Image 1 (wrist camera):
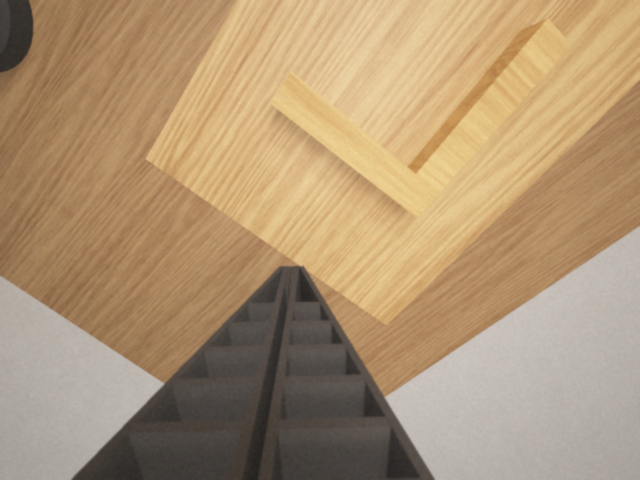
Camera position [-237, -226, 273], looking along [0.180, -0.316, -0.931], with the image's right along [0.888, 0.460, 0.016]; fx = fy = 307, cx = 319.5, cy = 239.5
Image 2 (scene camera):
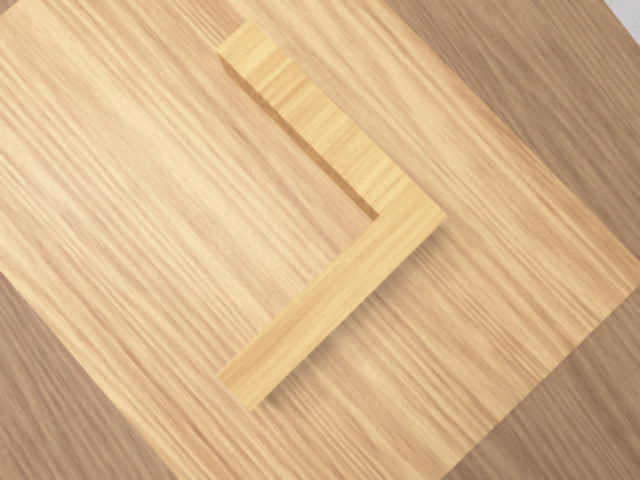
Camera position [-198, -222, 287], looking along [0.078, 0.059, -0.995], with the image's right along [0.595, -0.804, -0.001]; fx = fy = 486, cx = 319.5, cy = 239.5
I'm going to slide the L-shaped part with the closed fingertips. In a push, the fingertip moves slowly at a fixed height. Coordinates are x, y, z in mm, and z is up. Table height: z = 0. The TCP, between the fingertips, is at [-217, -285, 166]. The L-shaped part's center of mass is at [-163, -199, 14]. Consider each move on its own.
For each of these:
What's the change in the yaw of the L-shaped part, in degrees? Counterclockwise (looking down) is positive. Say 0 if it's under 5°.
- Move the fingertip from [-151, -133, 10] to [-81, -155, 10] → -34
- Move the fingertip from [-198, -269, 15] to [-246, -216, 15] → -16
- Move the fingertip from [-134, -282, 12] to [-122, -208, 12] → 27
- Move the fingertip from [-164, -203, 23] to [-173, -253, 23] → 0
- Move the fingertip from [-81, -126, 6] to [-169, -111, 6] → 33
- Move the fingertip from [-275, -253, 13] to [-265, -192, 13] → -21
